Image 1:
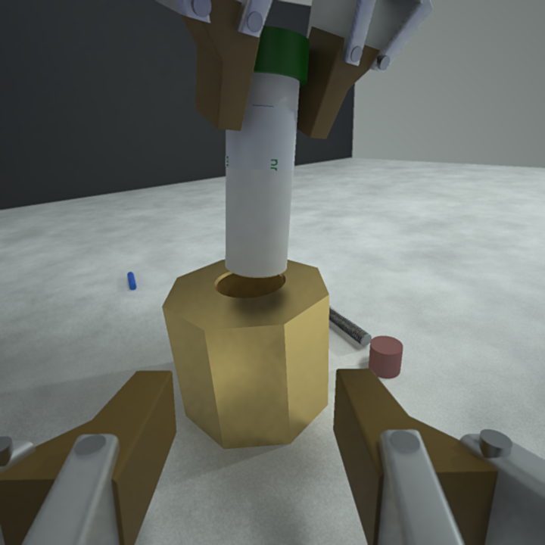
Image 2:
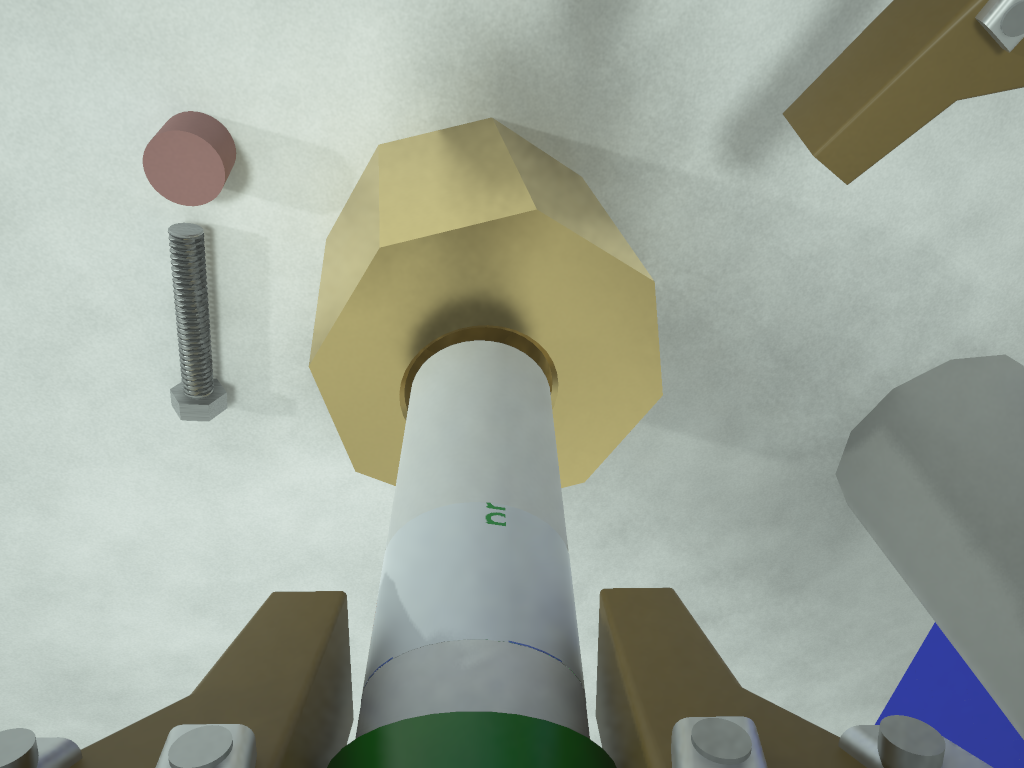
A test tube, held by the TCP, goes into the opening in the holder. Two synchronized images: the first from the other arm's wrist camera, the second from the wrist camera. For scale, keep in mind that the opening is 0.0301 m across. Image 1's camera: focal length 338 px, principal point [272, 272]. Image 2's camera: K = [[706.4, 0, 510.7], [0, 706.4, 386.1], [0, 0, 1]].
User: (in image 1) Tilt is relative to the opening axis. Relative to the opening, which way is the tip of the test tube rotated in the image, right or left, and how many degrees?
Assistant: Left, 6.6 degrees
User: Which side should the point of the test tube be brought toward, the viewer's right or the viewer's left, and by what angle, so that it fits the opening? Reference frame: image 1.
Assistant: The viewer's right, 6.6°
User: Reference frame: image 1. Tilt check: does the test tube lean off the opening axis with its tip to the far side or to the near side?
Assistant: Near side
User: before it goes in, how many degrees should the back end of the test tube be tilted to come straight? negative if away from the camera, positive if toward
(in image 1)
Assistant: +3.7°
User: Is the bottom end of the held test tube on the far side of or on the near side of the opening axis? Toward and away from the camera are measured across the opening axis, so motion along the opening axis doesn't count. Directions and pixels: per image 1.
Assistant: Near side
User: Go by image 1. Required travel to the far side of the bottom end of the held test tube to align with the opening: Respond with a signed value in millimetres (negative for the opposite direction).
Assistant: +4.0
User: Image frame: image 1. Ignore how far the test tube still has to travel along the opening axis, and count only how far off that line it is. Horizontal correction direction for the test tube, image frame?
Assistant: left
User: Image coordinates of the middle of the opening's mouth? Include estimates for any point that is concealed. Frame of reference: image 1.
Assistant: [249, 281]
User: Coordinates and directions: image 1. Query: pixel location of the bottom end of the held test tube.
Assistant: [256, 268]
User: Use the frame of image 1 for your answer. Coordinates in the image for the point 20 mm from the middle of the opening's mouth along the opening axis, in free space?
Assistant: [246, 238]
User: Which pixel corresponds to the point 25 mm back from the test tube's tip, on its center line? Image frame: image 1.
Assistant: [258, 209]
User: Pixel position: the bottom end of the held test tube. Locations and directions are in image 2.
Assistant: [480, 396]
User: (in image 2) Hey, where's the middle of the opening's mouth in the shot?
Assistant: [480, 394]
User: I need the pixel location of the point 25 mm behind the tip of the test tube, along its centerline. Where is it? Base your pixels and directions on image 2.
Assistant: [478, 489]
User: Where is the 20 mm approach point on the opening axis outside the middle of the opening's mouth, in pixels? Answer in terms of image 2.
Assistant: [493, 460]
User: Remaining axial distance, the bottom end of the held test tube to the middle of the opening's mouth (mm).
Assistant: 7.7 mm
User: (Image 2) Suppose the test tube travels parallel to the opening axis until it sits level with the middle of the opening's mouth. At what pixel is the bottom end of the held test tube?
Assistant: [476, 374]
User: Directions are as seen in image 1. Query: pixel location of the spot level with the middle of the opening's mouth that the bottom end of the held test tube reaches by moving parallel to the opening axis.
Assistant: [257, 284]
